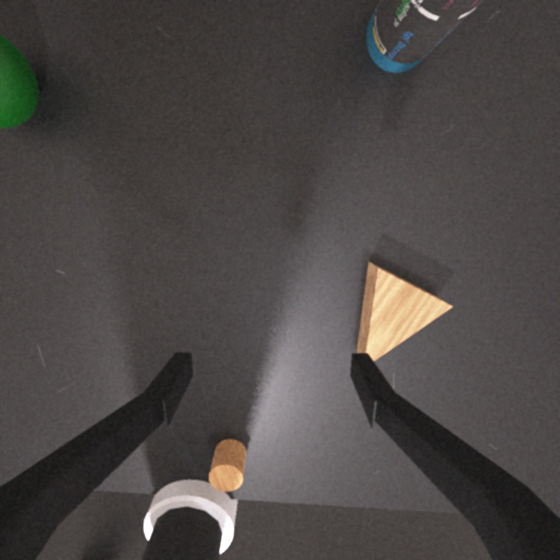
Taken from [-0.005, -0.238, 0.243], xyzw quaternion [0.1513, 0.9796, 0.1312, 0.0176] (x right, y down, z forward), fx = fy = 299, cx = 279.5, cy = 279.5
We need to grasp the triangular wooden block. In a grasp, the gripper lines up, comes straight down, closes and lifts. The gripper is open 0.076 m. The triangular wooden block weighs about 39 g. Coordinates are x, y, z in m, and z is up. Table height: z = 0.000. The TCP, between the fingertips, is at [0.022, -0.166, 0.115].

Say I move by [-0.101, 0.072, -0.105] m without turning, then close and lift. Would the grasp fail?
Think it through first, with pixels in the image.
Open fingertips: [368, 337] and [457, 337]
Their height above the table: 0.010 m
Way in: a finger hits the triangular wooden block at [373, 352].
Answer: Yes
